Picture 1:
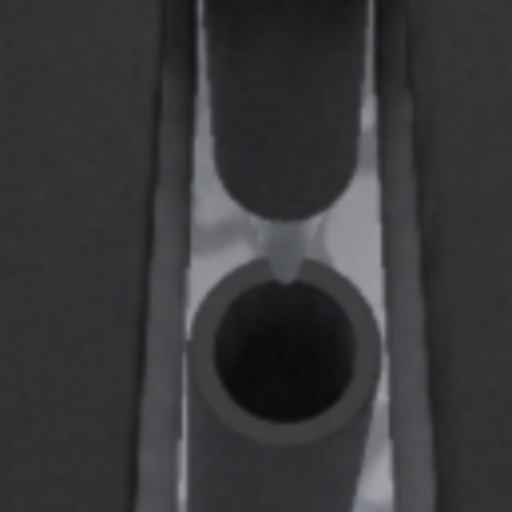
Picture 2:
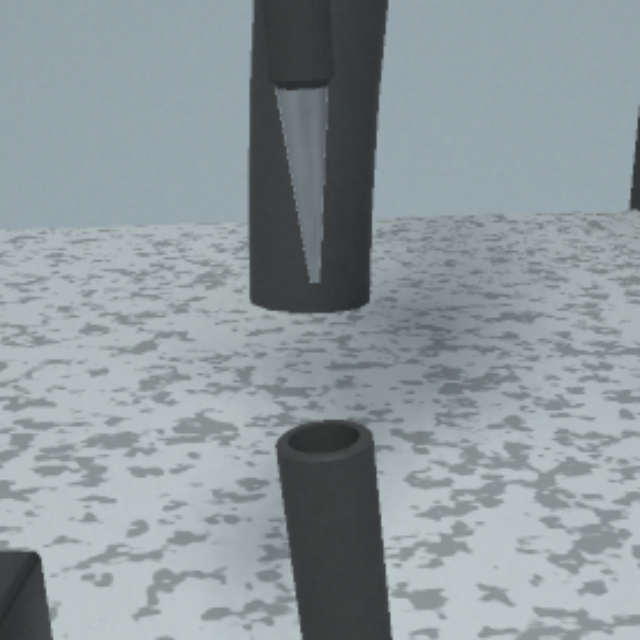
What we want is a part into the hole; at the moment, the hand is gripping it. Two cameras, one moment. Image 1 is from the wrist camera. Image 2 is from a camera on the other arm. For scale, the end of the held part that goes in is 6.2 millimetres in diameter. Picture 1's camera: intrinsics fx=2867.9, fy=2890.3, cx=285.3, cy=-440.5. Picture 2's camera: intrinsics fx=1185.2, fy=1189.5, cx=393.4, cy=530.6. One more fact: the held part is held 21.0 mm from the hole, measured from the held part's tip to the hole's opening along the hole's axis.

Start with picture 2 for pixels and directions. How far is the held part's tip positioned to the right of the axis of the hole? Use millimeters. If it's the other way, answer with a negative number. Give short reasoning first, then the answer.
Leading end at (315, 282), hole at (324, 438)
Gap along the axis ≈ 21.0 mm
Pushed straight in, it lands at (332, 435)
Its miss has a component of 8.4 px right
Scale that way ≈ 7.47 px/mm
Offset = 8.4 / 7.47 = 1.1 mm
Answer: 1.1
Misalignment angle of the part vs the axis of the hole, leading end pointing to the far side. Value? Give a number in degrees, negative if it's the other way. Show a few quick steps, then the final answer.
Leading end at (315, 282)
20 mm back along its center line: (303, 114)
If it were straight, that would be at (296, 115)
The difference has a component of 0.4 px to the far side
At about 1.38 px/mm, that's 0.4 / 1.38 = 0.3 mm
Its rear end leans asin(0.3 / 20) = 1° that way, so its leading end points to the near side
Answer: -1
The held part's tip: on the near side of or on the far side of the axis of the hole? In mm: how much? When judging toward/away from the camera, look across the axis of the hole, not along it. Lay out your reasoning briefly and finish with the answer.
Picture 2: leading end at (315, 282), hole at (324, 438)
Picture 1: leading end at (285, 273), hole at (285, 350)
Let g be the gap along the axis, d the offset away from picture 2's camera, and s the offset to the right in picture 2
s ≈ 1.1 mm
In picture 2 it looks 19.5 mm out along the axis: 0.92 g + 0.4 d = 19.5
In picture 1 it looks 4.4 mm out along the axis: 0.27 g - 0.75 d - 0.6 s = 4.4
Solving: g = 20.9 mm, d = 0.8 mm
Answer: Far side, 0.8 mm
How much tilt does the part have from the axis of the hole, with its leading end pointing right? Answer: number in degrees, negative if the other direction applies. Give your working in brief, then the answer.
Leading end at (315, 282)
20 mm back along its center line: (303, 114)
If it were straight, that would be at (296, 115)
The difference has a component of 7.4 px right
At about 8.48 px/mm, that's 7.4 / 8.48 = 0.9 mm
Its rear end leans asin(0.9 / 20) = 3° that way, so its leading end points left
Answer: -3
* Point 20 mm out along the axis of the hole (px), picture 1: (294, 258)
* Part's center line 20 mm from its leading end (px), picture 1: (285, 173)
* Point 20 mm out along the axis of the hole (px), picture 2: (307, 292)
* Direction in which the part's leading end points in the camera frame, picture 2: [0.04, 0.89, 0.46]
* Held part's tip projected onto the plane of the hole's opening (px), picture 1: (276, 368)
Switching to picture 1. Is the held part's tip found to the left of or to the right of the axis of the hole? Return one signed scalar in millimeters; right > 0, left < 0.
-0.4
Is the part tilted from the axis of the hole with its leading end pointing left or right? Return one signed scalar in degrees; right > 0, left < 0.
1
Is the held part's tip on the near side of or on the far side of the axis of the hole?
Near side
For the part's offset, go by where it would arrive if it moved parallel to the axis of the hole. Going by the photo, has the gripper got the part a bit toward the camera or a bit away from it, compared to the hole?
A bit toward the camera, 1.3 mm.
